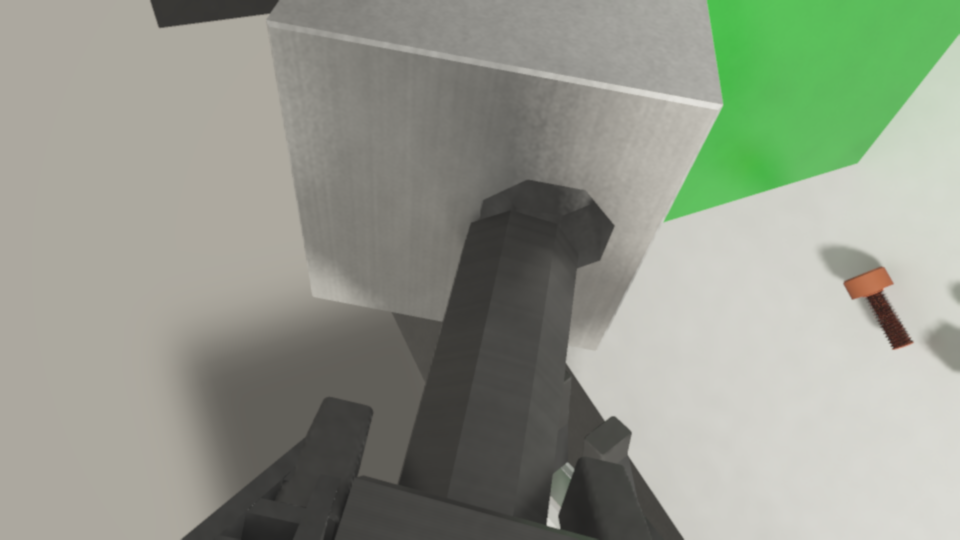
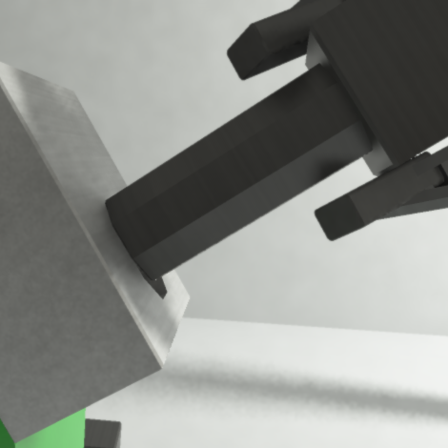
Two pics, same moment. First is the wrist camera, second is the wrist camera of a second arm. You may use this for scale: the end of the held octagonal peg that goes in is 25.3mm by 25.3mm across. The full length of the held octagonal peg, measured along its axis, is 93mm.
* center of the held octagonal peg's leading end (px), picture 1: (519, 250)
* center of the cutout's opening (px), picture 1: (542, 231)
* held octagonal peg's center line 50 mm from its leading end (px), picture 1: (478, 456)
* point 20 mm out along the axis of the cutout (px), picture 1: (534, 303)
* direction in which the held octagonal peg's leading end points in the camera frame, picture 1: [0.19, -0.75, 0.63]
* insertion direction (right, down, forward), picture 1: [0.15, -0.76, 0.63]
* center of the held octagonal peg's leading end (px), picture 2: (131, 241)
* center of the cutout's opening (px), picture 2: (140, 251)
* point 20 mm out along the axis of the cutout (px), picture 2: (201, 217)
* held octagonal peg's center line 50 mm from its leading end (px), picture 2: (292, 141)
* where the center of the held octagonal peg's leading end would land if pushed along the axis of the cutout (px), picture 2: (129, 242)
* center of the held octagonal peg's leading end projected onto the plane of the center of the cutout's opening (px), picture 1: (519, 248)
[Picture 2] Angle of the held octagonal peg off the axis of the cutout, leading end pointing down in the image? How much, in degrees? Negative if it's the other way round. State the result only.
+2
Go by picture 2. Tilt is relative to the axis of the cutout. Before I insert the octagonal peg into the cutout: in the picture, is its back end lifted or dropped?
Lifted
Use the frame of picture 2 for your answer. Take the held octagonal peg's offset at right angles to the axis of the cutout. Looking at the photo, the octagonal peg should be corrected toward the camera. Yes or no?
No
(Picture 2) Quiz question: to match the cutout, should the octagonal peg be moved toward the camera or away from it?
Away from it
